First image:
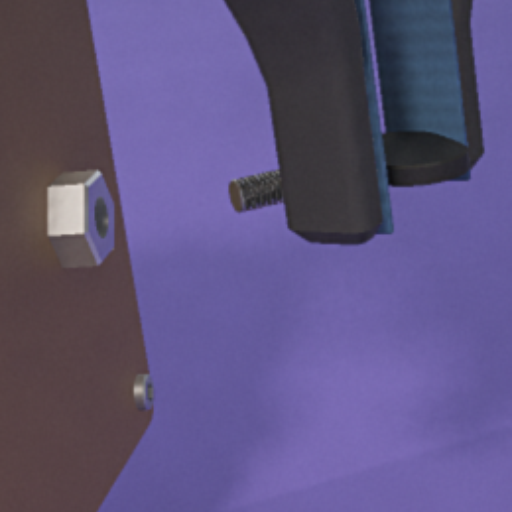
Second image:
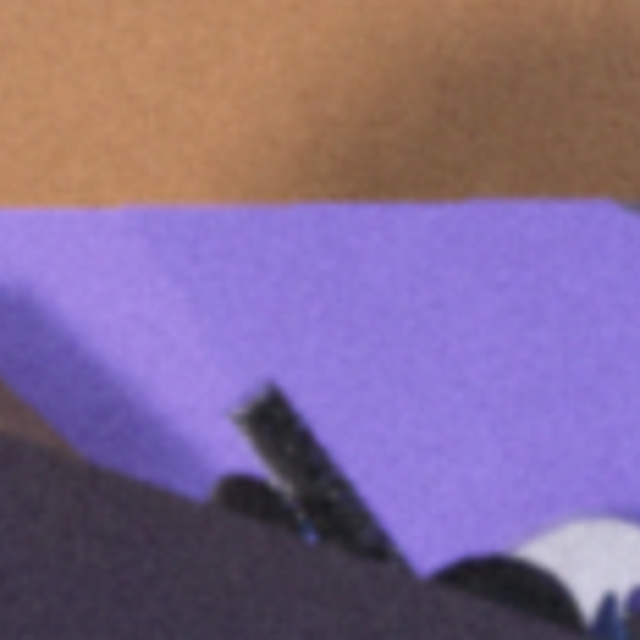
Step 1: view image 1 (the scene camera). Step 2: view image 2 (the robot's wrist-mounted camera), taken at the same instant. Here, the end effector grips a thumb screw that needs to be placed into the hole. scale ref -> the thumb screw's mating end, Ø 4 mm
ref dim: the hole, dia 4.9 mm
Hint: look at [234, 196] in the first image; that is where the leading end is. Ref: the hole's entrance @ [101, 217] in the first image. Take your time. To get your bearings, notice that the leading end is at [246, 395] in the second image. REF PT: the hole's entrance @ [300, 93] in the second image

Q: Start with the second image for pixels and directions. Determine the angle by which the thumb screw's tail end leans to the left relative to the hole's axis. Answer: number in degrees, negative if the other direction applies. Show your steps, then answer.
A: Leading end at [246, 395]
10 mm back along its center line: [346, 527]
If it were straight, that would be at [252, 556]
The difference has a component of 94.0 px to the right
At about 16.68 px/mm, that's 94.0 / 16.68 = 5.6 mm
Its tail end leans asin(5.6 / 10) = 34° that way, so its leading end points to the left
Final answer: -34
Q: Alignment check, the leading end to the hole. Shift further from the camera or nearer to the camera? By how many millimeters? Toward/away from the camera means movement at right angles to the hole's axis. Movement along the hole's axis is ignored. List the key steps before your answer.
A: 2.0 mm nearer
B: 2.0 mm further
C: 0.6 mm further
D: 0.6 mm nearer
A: The second image: leading end at [246, 395], hole at [300, 93]
The first image: leading end at [234, 196], hole at [101, 217]
Let g be the gap along the axis, d the offset away from the second image's camera, and s the offset to the right in the second image
s ≈ -3.7 mm
In the second image it looks 17.1 mm out along the axis: 0.99 g - 0.16 d = 17.1
In the first image it looks -1.2 mm across the axis (down is positive): 0.98 d - 0.21 s = -1.2
Solving: g = 16.9 mm, d = -2.0 mm
Final answer: B
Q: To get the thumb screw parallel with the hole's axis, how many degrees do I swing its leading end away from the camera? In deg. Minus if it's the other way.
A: -2
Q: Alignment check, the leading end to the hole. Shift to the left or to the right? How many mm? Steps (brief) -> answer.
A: Leading end at [246, 395], hole at [300, 93]
Gap along the axis ≈ 17.0 mm
Pushed straight in, it lands at [234, 101]
Its miss has a component of 65.9 px to the left
Scale that way ≈ 17.87 px/mm
Offset = 65.9 / 17.87 = 3.7 mm
Final answer: right, 3.7 mm
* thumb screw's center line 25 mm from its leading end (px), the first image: [431, 151]
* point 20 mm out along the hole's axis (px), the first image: [270, 205]
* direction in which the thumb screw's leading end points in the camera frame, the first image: [-0.90, 0.22, -0.38]
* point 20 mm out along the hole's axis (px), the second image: [310, 432]
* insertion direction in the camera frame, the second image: [-0.03, -0.92, -0.39]
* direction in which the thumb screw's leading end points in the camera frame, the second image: [-0.59, -0.75, -0.30]
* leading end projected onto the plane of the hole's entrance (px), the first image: [89, 207]
